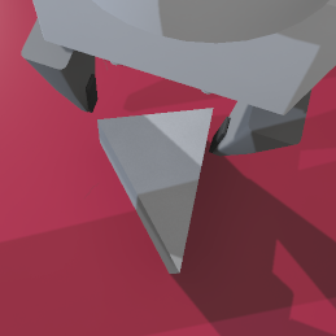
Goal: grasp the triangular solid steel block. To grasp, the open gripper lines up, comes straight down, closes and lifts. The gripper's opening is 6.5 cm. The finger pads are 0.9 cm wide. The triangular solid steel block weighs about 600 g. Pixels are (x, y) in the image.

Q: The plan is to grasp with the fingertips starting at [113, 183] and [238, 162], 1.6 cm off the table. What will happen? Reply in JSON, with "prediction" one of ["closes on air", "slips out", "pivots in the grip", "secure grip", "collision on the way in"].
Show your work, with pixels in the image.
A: Way in: clear.
The fingers overlap it by 2.0 cm from their tips.
Width at the pads: 3.9 cm
Once gripped, the pads press on it about 20° from head-on.
Weight: about 600 g
Center of mass: [159, 171], 0.2 cm horizontally from the middle of where it's gripped
The pads can hold that.
Answer: {"prediction": "secure grip"}
